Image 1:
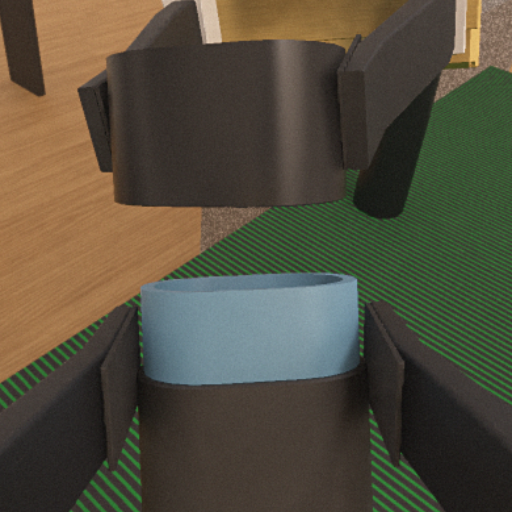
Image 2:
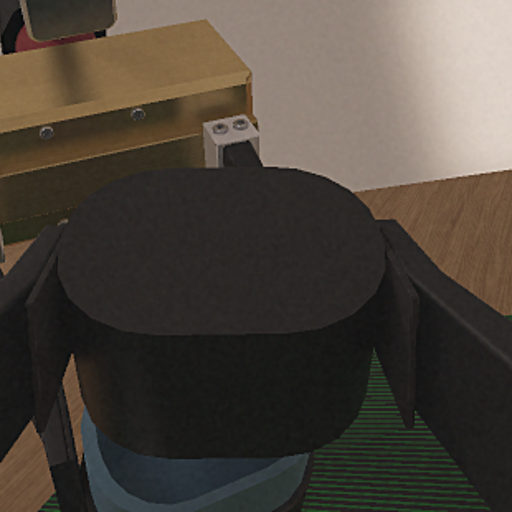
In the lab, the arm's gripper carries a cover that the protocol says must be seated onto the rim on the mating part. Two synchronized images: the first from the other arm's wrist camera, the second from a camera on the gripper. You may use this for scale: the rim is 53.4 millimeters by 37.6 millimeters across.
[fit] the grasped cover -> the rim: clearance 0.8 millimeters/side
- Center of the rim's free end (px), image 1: (248, 281)
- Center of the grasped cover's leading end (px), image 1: (229, 197)
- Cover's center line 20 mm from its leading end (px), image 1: (227, 117)
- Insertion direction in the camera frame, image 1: [0.04, 1.00, 0.00]
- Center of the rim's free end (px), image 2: (200, 412)
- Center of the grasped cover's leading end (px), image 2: (222, 362)
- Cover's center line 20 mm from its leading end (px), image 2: (221, 295)
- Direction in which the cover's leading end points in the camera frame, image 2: [0.03, 0.83, 0.56]
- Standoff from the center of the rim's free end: 21.2 mm
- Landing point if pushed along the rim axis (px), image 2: (218, 412)
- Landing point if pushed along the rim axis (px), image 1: (233, 281)
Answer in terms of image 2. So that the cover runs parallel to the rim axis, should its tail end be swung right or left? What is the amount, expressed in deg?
4° right
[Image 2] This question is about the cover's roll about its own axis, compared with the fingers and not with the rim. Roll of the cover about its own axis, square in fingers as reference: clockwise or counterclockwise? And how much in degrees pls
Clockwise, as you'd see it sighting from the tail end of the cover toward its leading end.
0°
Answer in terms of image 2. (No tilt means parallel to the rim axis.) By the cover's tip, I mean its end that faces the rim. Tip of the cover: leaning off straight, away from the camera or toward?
Toward
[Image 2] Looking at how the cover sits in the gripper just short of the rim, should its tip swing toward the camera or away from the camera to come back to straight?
Its tip should swing 7° away from the camera.
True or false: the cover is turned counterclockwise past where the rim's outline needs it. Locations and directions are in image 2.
False
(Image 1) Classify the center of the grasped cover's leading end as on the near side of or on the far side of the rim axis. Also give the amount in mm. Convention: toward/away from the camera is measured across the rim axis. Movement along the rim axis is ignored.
1.2 mm to the far side
